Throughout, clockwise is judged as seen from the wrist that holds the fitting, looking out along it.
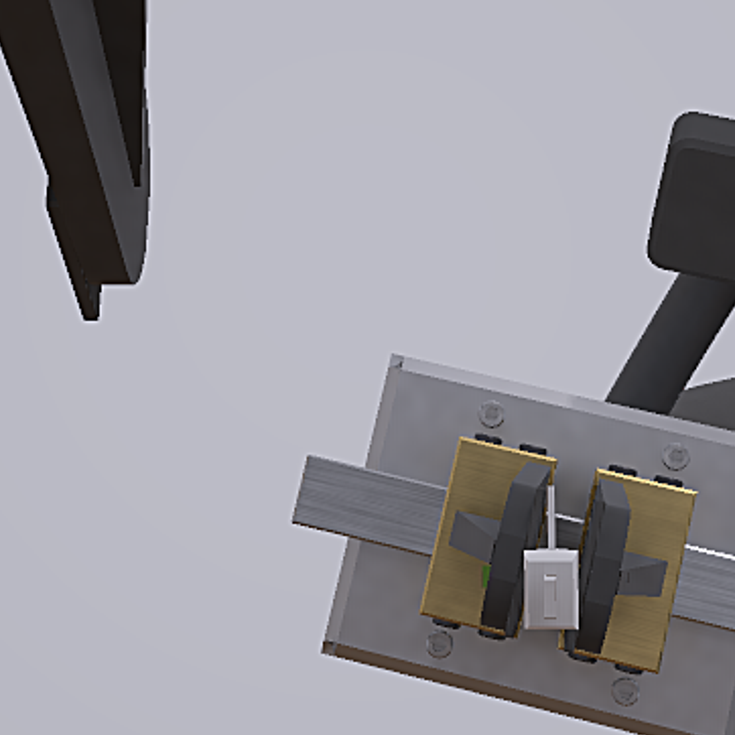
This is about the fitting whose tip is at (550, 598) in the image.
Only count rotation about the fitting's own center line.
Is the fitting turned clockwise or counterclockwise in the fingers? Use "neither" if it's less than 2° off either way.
Clockwise

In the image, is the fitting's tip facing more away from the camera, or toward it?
Toward
